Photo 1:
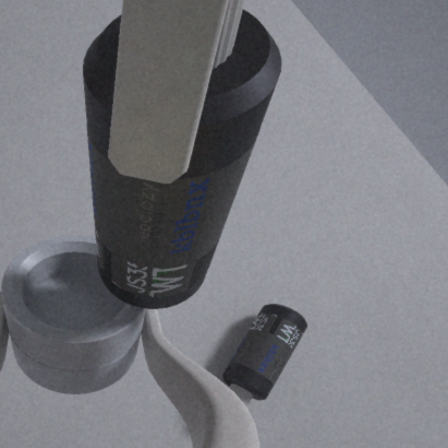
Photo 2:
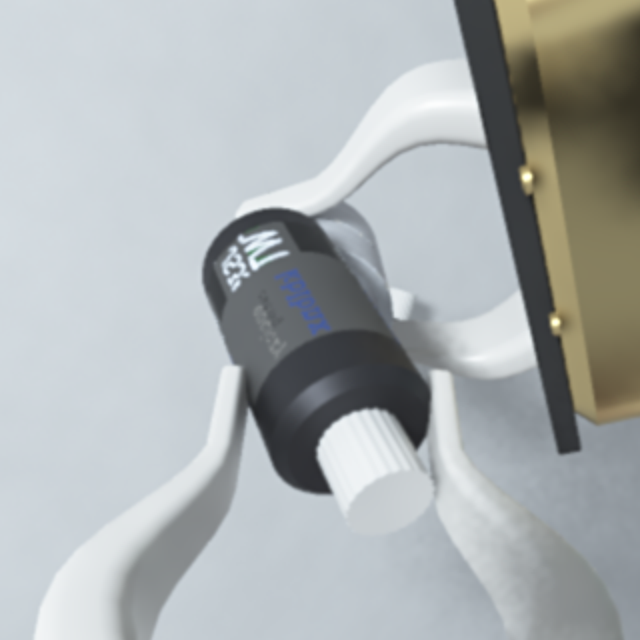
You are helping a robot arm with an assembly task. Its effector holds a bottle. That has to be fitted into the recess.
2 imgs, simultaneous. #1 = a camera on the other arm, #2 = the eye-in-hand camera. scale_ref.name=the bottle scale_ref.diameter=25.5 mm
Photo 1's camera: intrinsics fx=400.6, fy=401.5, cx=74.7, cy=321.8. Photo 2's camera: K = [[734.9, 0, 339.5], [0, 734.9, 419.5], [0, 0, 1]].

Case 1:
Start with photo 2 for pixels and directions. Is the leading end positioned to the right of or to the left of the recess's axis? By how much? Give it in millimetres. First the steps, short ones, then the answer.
Leading end at (266, 264), recess at (308, 322)
Gap along the axis ≈ 3.9 mm
Pushed straight in, it lands at (265, 254)
Its miss has a component of 37.3 px to the left
Scale that way ≈ 4.95 px/mm
Offset = 37.3 / 4.95 = 7.5 mm
Answer: 7.5 mm left
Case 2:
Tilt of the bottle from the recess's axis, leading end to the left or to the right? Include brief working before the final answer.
Leading end at (266, 264)
50 mm back along its center line: (358, 440)
If it were straight, that would be at (273, 451)
The difference has a component of 85.1 px to the right
At about 7.02 px/mm, that's 85.1 / 7.02 = 12.1 mm
Its tail end leans asin(12.1 / 50) = 14° that way, so its leading end points to the left
Answer: Left
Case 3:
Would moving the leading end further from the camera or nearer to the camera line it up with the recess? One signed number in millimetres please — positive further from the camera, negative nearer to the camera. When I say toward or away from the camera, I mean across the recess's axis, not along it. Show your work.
Photo 2: leading end at (266, 264), recess at (308, 322)
Photo 1: leading end at (151, 265), recess at (75, 282)
Let g be the gap along the axis, d the offset away from photo 2's camera, and s the offset to the right in photo 2
s ≈ -7.5 mm
In photo 2 it looks -11.6 mm out along the axis: 0.58 g + 0.81 d + 0.03 s = -11.6
In photo 1 it looks 18.2 mm across the axis (right is positive): -0.94 d - 0.33 s = 18.2
Solving: g = 3.8 mm, d = -16.7 mm
Answer: 16.7
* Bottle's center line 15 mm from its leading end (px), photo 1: (156, 225)
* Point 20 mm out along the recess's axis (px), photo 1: (75, 213)
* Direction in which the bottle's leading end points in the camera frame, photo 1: [0.09, 0.43, 0.90]
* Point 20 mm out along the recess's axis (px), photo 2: (315, 383)
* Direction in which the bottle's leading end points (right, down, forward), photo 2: [-0.33, -0.65, 0.68]
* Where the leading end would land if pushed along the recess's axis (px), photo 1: (148, 277)
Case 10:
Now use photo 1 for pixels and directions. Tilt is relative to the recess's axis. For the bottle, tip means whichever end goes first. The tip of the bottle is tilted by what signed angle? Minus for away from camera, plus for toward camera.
-14°
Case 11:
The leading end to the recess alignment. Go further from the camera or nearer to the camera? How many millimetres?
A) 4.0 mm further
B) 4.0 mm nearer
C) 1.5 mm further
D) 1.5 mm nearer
B
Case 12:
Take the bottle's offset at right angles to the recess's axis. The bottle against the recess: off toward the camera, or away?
away
